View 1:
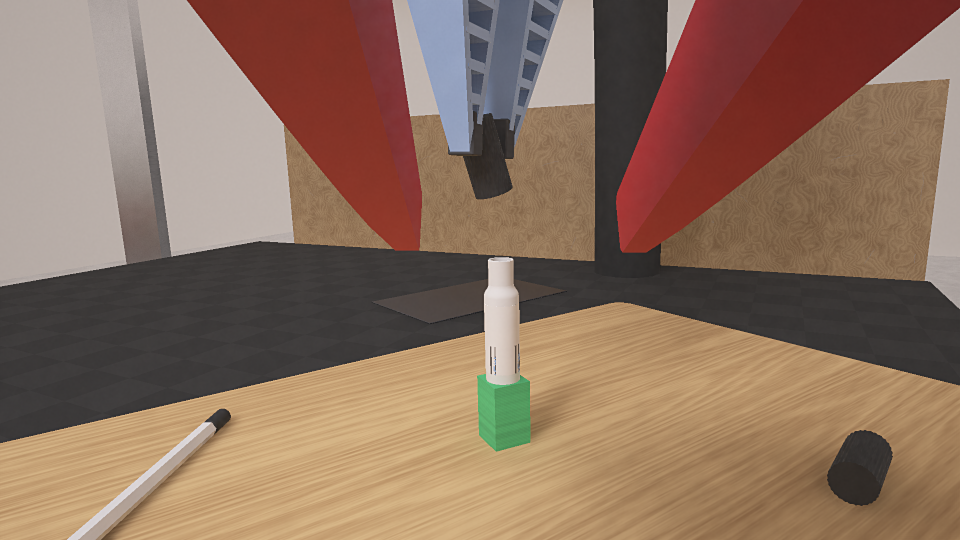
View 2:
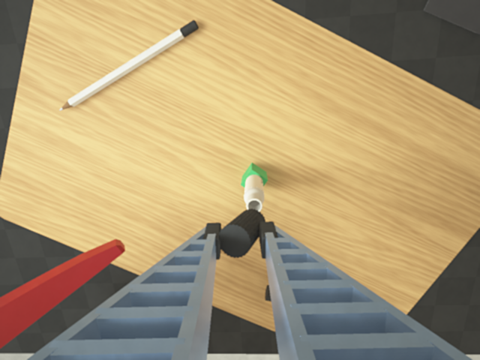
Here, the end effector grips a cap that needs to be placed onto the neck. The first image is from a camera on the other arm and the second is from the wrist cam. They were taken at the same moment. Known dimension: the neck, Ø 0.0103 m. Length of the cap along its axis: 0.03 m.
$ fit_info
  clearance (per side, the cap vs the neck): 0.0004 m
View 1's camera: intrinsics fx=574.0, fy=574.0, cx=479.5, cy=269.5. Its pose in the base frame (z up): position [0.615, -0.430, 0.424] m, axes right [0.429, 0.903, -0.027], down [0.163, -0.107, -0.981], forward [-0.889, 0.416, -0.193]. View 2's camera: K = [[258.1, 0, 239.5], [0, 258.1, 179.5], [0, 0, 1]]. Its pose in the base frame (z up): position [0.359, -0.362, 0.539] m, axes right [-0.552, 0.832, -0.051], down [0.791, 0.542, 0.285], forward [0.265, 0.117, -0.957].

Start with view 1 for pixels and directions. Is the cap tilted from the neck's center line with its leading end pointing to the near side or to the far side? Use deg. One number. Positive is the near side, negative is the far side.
-9.6
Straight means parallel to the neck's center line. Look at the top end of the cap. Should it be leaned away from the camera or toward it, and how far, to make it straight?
Away from the camera, 9.6 degrees
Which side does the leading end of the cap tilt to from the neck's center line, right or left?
Right
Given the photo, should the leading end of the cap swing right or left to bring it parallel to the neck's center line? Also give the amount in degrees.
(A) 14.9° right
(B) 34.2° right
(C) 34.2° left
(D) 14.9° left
D
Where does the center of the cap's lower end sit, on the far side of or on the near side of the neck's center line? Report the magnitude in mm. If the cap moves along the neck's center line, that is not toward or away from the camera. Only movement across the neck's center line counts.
Near side, 0.3 mm
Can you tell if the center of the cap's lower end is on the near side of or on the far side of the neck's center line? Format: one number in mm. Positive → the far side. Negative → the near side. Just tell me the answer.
-0.3
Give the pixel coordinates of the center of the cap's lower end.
[494, 192]
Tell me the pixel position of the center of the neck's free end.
[500, 259]
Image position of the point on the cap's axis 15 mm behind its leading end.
[483, 156]
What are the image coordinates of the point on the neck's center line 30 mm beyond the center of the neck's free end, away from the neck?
[499, 184]
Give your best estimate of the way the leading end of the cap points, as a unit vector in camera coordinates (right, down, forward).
[0.29, 0.90, 0.33]
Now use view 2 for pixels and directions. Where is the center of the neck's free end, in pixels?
[254, 206]
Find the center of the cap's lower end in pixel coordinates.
[252, 222]
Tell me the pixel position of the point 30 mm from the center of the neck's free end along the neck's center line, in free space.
[254, 227]
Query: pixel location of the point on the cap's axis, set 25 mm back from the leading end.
[237, 237]
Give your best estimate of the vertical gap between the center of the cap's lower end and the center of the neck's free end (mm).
27.0 mm
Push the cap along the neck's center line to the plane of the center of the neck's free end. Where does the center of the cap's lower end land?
[252, 203]
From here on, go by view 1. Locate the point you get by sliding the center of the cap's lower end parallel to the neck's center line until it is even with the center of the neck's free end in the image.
[495, 259]
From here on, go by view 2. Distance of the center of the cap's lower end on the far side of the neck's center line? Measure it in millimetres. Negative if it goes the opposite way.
-1.6
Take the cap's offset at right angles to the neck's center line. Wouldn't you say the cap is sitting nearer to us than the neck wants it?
Yes
